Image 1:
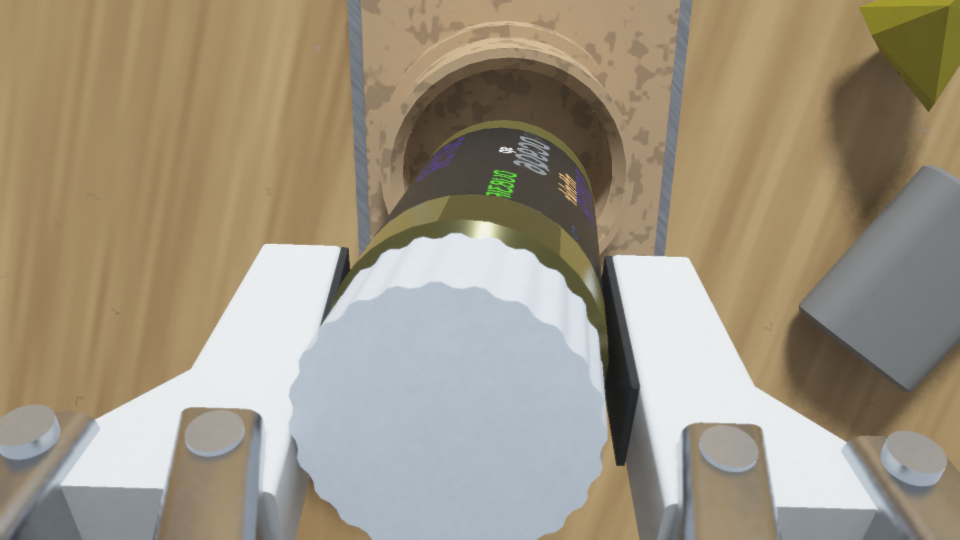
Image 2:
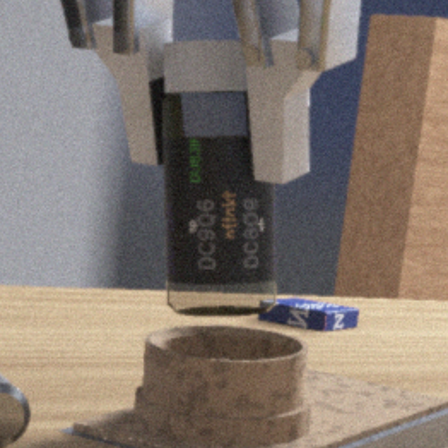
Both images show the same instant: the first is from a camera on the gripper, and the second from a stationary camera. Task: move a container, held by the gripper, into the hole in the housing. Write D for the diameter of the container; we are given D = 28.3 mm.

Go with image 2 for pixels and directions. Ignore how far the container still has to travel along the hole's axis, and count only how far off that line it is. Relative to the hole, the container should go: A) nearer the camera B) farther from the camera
B

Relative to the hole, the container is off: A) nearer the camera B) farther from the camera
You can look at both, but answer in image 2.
A

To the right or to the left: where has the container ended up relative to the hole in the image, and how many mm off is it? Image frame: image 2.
To the left, 1.8 mm

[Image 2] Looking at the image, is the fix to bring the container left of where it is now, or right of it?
The fix is to bring it right.

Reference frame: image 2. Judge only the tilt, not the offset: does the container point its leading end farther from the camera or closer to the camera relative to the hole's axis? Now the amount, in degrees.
4.8° closer

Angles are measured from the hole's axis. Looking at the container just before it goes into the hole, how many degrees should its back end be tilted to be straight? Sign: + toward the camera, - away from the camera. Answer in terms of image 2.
+4.8°

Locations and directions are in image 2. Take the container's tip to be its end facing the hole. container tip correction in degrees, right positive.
-3.8

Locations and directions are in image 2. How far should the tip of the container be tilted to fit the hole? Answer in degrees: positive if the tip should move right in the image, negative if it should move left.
-3.8°
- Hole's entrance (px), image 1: x=507, y=178
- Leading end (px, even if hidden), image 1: x=504, y=205
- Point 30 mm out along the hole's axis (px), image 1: x=514, y=240
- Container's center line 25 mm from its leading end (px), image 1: x=490, y=259
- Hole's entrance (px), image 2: x=226, y=342
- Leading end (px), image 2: x=221, y=311
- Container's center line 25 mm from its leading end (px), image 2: x=219, y=213
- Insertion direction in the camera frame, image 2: [-0.05, 0.95, 0.30]
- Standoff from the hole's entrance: 8.4 mm
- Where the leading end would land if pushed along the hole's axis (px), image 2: x=219, y=343
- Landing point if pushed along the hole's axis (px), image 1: x=503, y=190

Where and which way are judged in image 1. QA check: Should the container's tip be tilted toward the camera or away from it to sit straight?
The tip should be tilted 2.4° toward the camera.

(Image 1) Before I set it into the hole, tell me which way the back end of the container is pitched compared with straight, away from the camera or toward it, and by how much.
Toward the camera by 2.4°

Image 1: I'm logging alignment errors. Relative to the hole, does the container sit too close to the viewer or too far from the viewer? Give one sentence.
It sits too far from the viewer.

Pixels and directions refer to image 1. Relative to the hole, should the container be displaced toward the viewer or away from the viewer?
Toward the viewer
